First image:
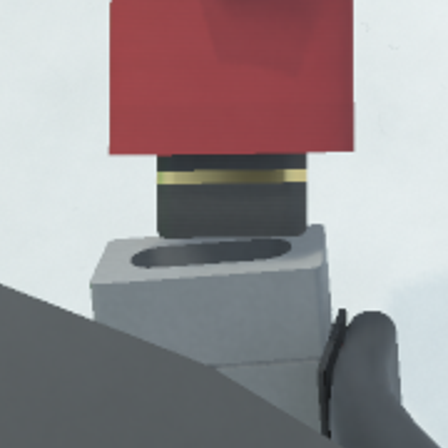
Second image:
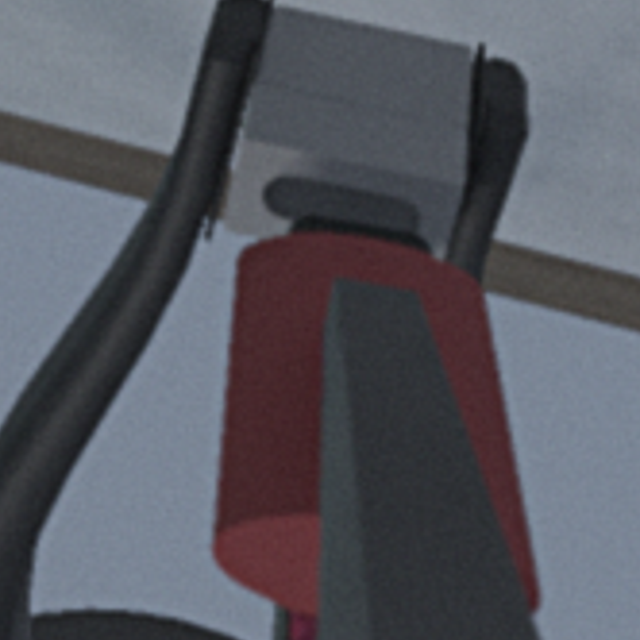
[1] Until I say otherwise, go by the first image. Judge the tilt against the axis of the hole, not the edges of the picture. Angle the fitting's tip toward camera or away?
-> away
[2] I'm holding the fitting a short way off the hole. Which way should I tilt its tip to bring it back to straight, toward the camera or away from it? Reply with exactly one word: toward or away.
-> away
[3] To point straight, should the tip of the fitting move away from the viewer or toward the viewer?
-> away
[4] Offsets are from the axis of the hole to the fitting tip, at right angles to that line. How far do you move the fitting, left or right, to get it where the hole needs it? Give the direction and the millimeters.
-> 2 mm left
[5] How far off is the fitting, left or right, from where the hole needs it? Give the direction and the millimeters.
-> 2 mm right
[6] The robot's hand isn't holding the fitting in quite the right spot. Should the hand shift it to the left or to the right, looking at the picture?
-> It should shift it to the left.
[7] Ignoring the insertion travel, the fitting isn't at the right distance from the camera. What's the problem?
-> It's too close to the camera.
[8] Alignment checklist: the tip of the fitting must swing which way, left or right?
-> right
